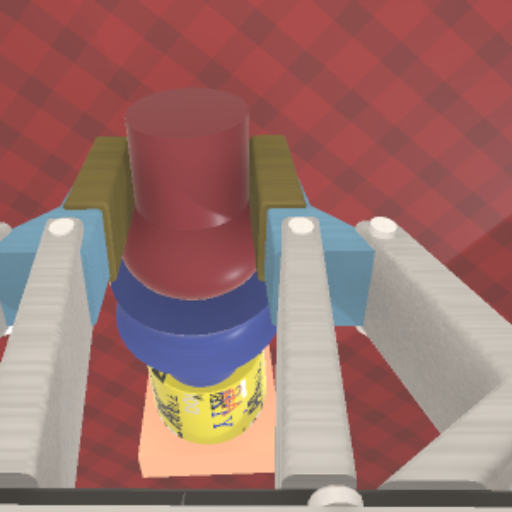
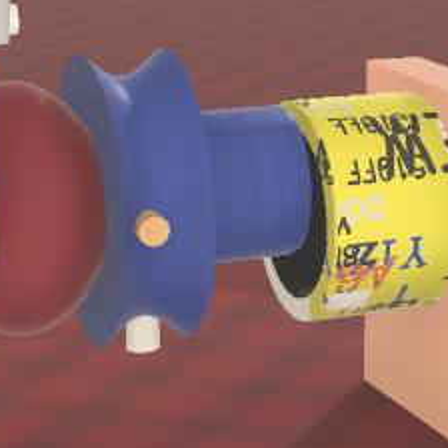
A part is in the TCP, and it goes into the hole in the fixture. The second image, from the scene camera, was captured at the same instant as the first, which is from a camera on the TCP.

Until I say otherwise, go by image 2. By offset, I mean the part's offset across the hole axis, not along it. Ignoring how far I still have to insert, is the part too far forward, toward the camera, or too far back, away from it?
It's too far forward.
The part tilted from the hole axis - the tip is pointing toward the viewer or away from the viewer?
toward
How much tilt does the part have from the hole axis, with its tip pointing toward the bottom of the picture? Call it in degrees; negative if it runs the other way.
0
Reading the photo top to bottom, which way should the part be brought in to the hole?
Toward the bottom
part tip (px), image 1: (201, 349)
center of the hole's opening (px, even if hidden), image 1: (203, 336)
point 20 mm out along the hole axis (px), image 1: (198, 291)
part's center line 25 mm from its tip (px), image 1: (198, 290)
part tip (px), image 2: (287, 179)
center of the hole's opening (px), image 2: (293, 211)
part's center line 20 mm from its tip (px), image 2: (177, 190)
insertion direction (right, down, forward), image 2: [0.85, -0.05, 0.53]
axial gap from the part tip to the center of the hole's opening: 1.3 mm
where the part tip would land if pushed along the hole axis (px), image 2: (294, 178)
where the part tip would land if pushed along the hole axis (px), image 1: (202, 352)
